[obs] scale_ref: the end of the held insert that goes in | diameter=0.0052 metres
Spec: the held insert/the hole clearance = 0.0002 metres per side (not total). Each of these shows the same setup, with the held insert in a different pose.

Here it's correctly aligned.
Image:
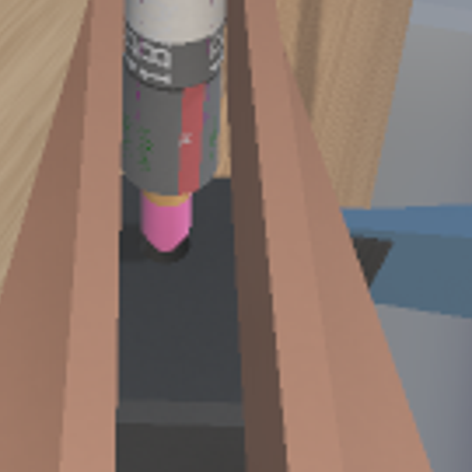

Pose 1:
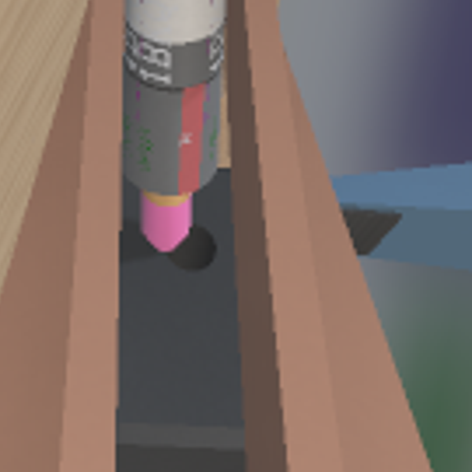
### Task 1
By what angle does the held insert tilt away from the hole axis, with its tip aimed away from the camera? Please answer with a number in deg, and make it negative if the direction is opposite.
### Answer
-10.7

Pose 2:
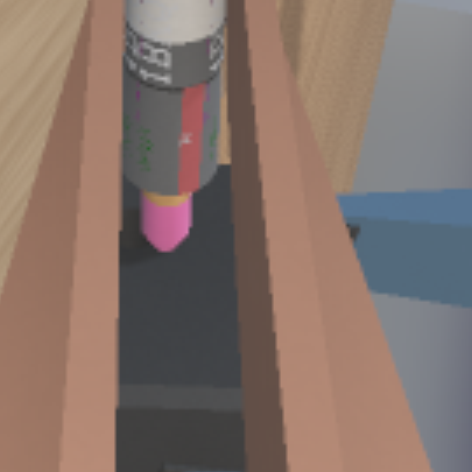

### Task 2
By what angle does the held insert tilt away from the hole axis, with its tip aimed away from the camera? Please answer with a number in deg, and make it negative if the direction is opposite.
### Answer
-0.9

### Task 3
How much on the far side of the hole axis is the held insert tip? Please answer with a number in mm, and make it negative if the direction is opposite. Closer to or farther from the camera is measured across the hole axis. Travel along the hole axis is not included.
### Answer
-2
